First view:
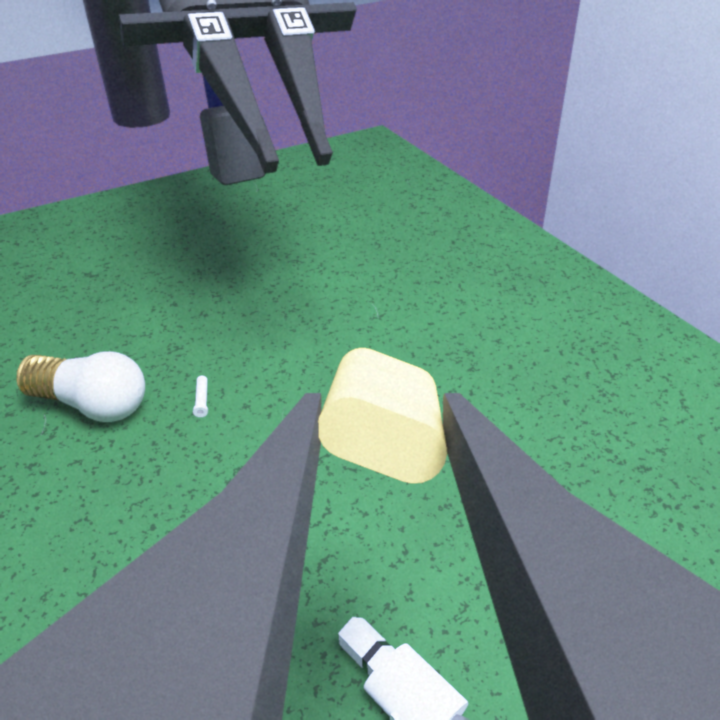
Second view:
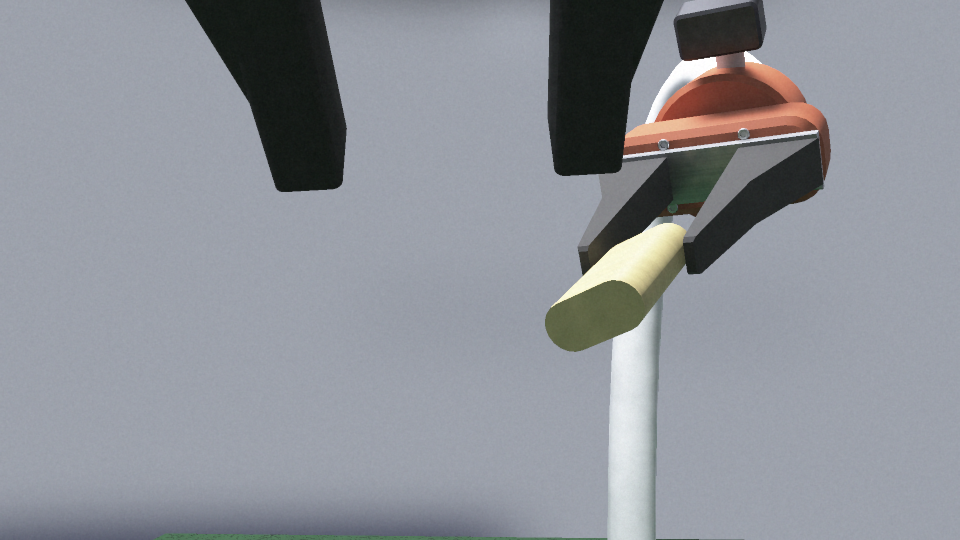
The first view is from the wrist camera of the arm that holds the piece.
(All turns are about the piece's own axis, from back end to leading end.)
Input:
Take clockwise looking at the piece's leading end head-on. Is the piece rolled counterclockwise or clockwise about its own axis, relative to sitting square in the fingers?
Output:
counterclockwise

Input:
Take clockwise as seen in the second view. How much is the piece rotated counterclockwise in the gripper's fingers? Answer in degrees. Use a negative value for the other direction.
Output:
+21

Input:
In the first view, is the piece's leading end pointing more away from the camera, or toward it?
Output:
away
